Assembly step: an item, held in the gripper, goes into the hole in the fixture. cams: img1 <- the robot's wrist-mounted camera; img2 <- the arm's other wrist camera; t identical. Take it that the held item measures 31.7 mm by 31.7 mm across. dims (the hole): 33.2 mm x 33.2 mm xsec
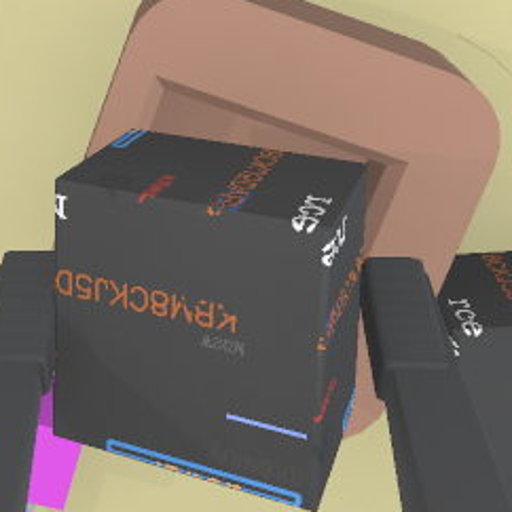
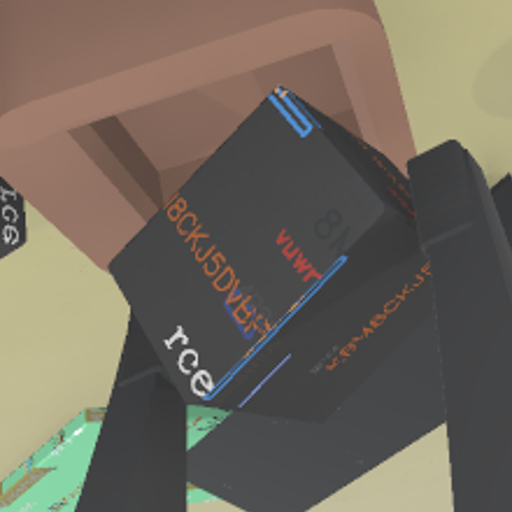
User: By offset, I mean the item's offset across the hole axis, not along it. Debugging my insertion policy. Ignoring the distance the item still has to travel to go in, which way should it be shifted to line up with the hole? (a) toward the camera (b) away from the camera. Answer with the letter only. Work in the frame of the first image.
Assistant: b
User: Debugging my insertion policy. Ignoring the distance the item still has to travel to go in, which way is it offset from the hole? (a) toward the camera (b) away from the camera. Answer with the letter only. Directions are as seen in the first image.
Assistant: a
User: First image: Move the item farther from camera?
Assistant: Yes
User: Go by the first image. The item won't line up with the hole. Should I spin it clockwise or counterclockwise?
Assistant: Spin it 19° clockwise.
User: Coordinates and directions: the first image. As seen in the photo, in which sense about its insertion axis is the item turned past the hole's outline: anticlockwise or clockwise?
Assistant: anticlockwise
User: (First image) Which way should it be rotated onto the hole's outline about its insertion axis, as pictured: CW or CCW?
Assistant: CW
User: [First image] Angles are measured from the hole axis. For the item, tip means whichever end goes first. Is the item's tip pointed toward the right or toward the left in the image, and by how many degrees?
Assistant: Toward the right, 21°
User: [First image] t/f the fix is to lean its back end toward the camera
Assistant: false
